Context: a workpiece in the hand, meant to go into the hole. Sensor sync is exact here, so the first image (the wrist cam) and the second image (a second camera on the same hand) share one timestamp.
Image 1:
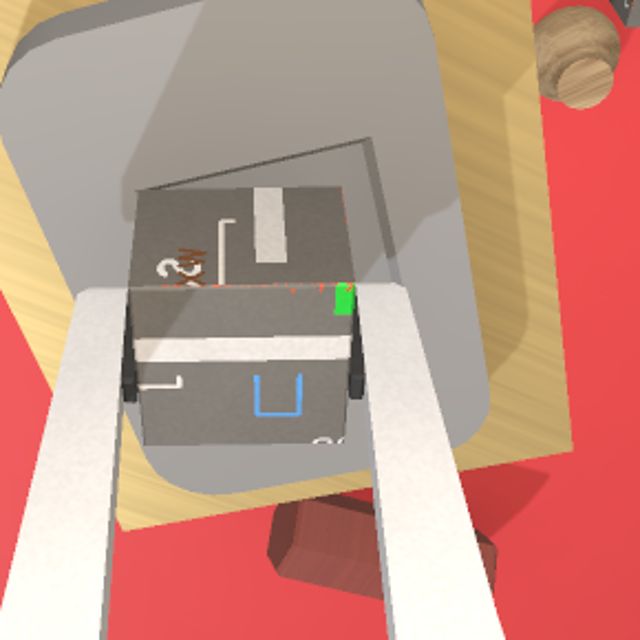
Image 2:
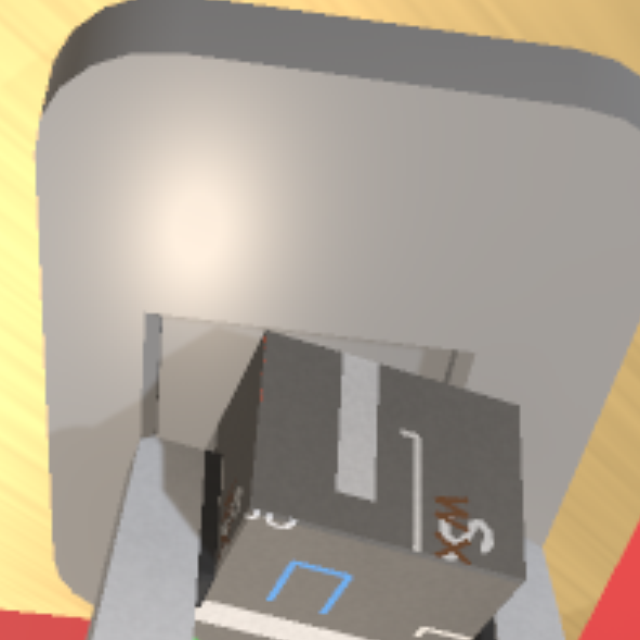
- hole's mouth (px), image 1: [279, 260]
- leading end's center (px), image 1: [241, 268]
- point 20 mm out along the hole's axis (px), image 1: [285, 360]
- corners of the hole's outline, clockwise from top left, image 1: [147, 197], [362, 148], [399, 317], [207, 356]
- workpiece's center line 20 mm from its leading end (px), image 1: [242, 369]
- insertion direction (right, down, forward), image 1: [0.00, -0.65, 0.76]
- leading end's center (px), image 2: [345, 446]
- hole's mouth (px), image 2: [293, 438]
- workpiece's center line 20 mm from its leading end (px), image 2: [337, 618]
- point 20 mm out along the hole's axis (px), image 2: [281, 610]
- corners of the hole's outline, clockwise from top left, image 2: [159, 324], [458, 360], [407, 534], [150, 506]
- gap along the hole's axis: 0.1 mm
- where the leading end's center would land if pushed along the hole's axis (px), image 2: [345, 445]
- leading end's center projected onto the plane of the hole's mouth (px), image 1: [241, 267]

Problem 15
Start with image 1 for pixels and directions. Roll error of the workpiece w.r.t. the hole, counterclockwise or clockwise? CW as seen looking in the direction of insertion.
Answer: clockwise

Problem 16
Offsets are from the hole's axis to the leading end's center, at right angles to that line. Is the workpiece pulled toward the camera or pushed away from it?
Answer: pushed

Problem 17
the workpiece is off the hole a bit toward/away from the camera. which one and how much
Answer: away, 1.0 mm

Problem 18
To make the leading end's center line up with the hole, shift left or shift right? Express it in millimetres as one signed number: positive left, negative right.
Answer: -5.0

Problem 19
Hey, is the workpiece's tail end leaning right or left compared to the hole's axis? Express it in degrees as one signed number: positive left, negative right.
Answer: 0.0

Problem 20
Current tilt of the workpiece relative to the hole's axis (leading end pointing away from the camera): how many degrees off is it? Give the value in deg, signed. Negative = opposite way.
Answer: 0.0

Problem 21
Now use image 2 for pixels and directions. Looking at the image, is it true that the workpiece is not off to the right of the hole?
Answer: No

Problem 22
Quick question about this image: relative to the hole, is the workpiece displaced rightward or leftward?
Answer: It's displaced rightward.

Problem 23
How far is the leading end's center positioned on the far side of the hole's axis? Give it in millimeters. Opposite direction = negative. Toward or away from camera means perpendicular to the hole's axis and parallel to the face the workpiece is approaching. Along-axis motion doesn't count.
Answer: 0.5
